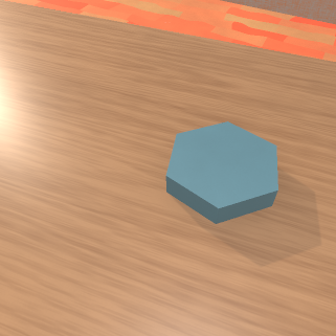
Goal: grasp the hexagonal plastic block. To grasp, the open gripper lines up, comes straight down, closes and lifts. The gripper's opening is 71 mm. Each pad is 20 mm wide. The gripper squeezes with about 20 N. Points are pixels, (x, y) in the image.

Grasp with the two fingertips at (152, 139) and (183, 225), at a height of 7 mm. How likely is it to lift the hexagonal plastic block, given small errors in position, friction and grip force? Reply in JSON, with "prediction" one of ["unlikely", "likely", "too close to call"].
{"prediction": "unlikely"}
